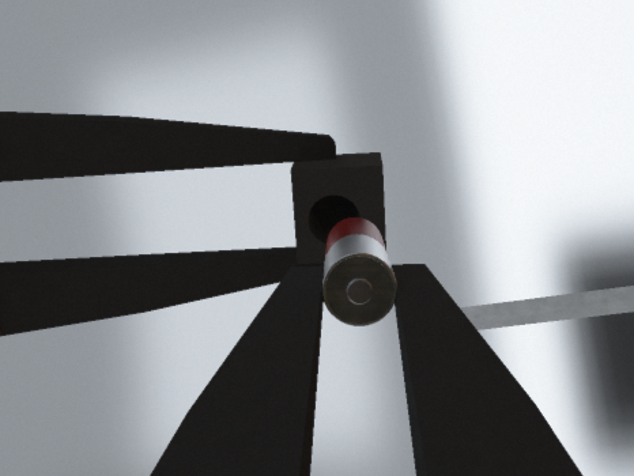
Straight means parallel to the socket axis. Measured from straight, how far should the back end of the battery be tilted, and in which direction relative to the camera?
8°, away from the camera

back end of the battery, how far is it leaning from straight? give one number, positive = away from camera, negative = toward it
-8°

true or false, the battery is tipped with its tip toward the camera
false

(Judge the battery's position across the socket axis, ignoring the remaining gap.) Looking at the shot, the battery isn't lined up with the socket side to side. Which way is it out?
Right

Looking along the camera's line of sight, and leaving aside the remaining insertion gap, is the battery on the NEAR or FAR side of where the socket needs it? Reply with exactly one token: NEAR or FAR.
NEAR

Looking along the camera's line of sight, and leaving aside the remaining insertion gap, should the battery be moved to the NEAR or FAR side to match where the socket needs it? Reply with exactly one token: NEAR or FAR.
FAR

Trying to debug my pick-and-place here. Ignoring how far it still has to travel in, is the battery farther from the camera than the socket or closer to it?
Closer
